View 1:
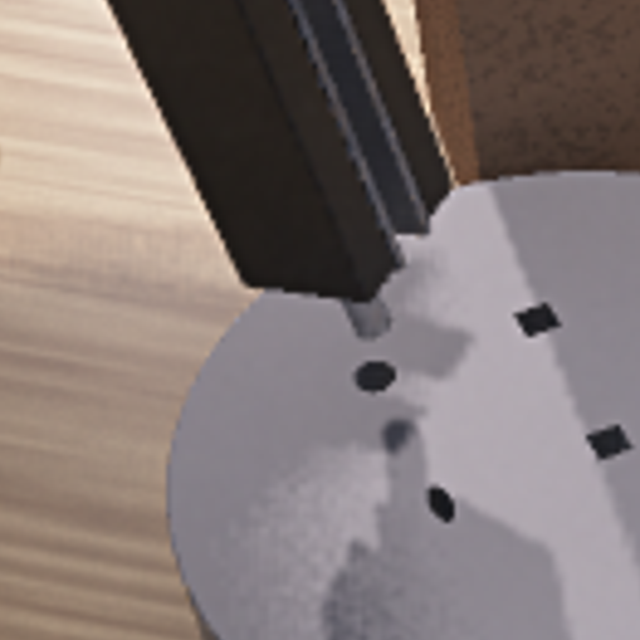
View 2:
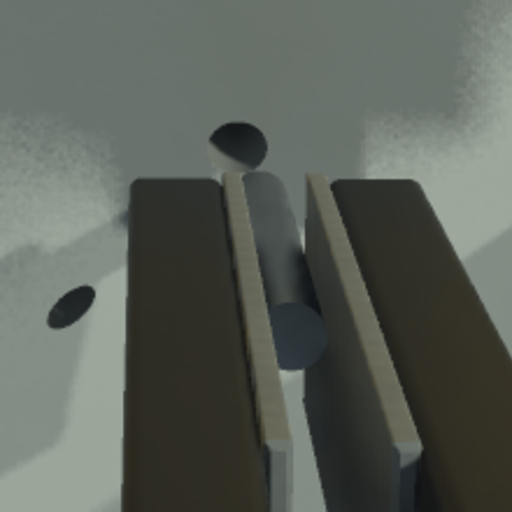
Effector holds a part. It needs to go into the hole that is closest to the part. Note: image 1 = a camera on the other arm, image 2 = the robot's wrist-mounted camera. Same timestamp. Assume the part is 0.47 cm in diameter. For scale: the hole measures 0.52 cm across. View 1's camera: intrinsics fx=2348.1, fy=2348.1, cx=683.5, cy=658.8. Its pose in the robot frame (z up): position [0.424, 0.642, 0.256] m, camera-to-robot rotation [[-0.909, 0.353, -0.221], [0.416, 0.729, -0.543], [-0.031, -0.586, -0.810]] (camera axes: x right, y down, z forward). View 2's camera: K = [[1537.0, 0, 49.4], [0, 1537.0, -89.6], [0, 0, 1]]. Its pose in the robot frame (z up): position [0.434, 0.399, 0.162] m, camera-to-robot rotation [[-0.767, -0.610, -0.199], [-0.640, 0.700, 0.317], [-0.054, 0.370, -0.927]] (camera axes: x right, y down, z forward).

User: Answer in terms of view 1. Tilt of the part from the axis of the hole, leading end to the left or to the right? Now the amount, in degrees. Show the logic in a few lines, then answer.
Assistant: Leading end at x=373, y=326
10 mm back along its center line: x=344, y=262
If it were straight, that would be at x=361, y=266
The difference has a component of 16.0 px to the left
At about 8.61 px/mm, that's 16.0 / 8.61 = 1.9 mm
Its rear end leans asin(1.9 / 10) = 11° that way, so its leading end points to the right
Answer: right, 11 degrees

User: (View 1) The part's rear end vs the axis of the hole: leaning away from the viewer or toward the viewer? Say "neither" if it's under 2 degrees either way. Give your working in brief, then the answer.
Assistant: Leading end at x=373, y=326
10 mm back along its center line: x=344, y=262
If it were straight, that would be at x=361, y=266
The difference has a component of 8.3 px away from the viewer
At about 6.02 px/mm, that's 8.3 / 6.02 = 1.4 mm
Its rear end leans asin(1.4 / 10) = 8° that way, so its leading end points toward the viewer
Answer: away

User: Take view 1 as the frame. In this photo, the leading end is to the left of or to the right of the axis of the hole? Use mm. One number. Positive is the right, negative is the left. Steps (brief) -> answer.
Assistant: Leading end at x=373, y=326, hole at x=374, y=376
Gap along the axis ≈ 7.6 mm
Pushed straight in, it lands at x=382, y=369
Its miss has a component of 8.3 px to the right
Scale that way ≈ 8.2 px/mm
Offset = 8.3 / 8.2 = 1.0 mm
Answer: 1.0

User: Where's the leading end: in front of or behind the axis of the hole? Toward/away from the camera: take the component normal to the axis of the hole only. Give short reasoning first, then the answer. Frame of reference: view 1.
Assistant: View 1: leading end at x=373, y=326, hole at x=374, y=376
View 2: leading end at x=259, y=198, hole at x=237, y=148
Let g be the gap along the axis, d the offset away from view 1's camera, and s the offset to the right in view 1
s ≈ 1.0 mm
In view 1 it looks 5.9 mm out along the axis: 0.69 g + 0.72 d = 5.9
In view 2 it looks 4.2 mm out along the axis: 0.51 g - 0.43 d + 0.75 s = 4.2
Solving: g = 7.6 mm, d = 0.9 mm
Answer: behind
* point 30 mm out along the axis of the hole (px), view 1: x=338, y=193
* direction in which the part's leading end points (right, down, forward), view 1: [0.24, 0.64, 0.73]
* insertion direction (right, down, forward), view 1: [0.03, 0.59, 0.81]
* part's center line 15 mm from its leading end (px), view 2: x=274, y=266
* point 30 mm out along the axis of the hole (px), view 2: x=262, y=371
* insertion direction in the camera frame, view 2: [0.05, -0.37, 0.93]
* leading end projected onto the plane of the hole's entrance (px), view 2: x=252, y=150

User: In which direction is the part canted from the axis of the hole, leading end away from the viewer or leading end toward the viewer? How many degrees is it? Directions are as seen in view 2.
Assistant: away, 13 degrees

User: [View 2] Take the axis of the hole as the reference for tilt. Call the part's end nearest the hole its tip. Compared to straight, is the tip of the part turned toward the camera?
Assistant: No
